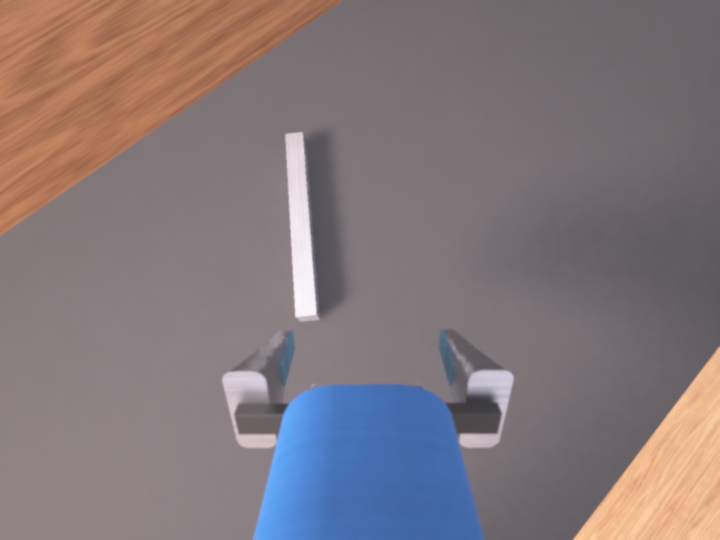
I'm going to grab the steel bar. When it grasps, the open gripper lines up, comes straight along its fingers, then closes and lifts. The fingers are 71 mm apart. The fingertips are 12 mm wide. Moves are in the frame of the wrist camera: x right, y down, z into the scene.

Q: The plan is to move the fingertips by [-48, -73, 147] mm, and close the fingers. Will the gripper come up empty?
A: No.
